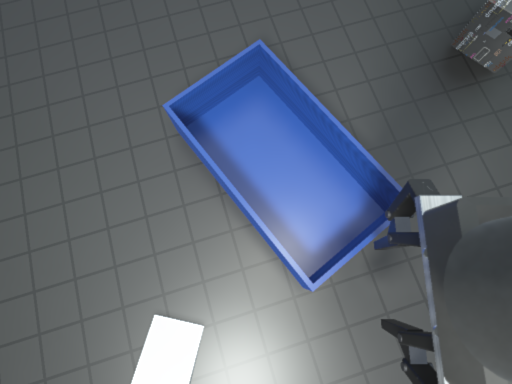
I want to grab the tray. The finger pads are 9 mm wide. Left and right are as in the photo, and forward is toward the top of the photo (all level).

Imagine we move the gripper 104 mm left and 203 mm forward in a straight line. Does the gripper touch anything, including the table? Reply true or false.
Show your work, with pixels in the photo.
Path of the gripper's tip: (384, 283) to (241, 41)
Height above the table: 71 mm to 71 mm
Nothing is in the way.
Answer: false
